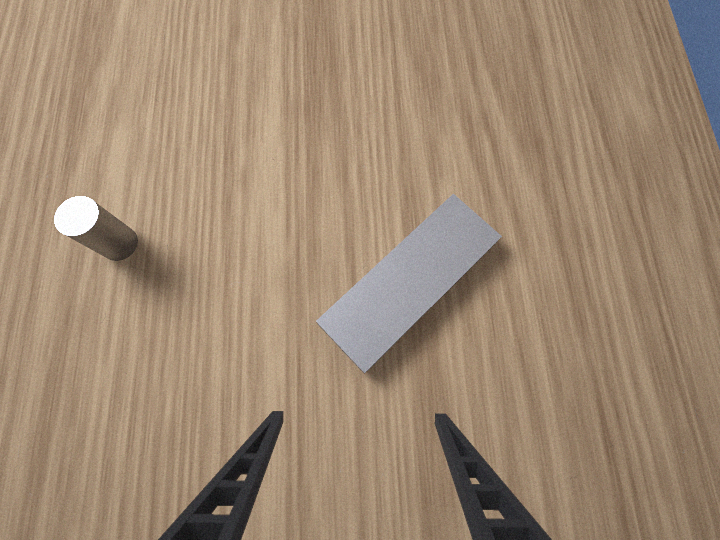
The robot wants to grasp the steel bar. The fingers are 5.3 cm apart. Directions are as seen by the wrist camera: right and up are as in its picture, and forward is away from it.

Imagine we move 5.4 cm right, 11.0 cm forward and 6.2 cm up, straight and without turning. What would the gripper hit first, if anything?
Nothing

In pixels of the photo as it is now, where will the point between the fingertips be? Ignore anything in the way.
(447, 252)

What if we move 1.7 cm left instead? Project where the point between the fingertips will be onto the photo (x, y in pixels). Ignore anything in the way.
(309, 417)

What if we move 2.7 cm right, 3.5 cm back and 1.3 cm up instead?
(460, 416)

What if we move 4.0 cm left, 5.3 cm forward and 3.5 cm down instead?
(275, 450)

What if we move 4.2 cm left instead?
(240, 417)

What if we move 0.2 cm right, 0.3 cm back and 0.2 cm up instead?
(364, 413)

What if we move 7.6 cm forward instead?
(359, 367)

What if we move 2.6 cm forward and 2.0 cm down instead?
(359, 442)
